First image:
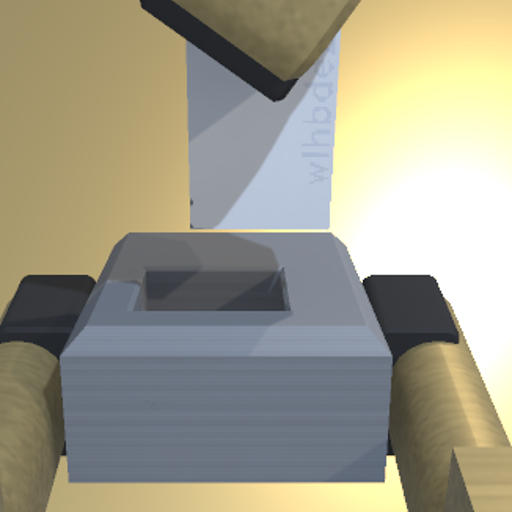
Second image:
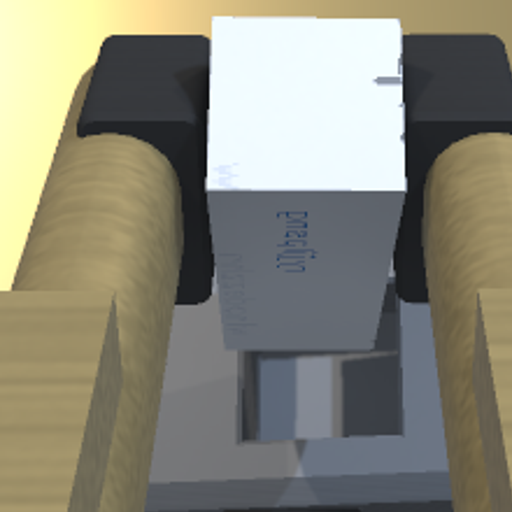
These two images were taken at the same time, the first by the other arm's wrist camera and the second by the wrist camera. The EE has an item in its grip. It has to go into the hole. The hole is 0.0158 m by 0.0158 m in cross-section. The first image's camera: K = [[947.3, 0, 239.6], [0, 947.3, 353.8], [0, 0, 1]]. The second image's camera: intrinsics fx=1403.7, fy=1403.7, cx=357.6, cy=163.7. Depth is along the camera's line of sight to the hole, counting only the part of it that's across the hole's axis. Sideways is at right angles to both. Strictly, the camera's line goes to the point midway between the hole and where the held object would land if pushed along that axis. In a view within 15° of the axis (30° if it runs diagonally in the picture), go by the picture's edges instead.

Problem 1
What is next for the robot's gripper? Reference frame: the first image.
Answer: Tilt the item's back end 10° to the far side, pivoting on its tip. Shift the item 5 mm left. Then push it straight in.
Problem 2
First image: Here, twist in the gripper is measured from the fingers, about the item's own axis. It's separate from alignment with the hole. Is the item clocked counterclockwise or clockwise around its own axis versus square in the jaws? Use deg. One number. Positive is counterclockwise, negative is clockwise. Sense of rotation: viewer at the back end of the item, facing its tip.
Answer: 0
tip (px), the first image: (258, 203)
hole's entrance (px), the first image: (210, 286)
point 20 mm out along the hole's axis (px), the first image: (208, 99)
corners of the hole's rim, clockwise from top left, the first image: (145, 267), (279, 267), (286, 309), (131, 309)
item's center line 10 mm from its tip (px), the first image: (260, 111)
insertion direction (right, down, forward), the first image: [0.00, 0.93, 0.36]
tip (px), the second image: (299, 280)
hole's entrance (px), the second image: (319, 359)
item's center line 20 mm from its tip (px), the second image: (302, 199)
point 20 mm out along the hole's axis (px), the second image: (285, 295)
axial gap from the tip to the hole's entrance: 9 mm
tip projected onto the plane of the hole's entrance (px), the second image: (313, 310)
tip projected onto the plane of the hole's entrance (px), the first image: (258, 285)
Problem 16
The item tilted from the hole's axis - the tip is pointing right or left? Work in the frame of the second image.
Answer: left
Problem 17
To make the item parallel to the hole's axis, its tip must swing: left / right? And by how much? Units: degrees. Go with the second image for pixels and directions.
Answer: 9° right
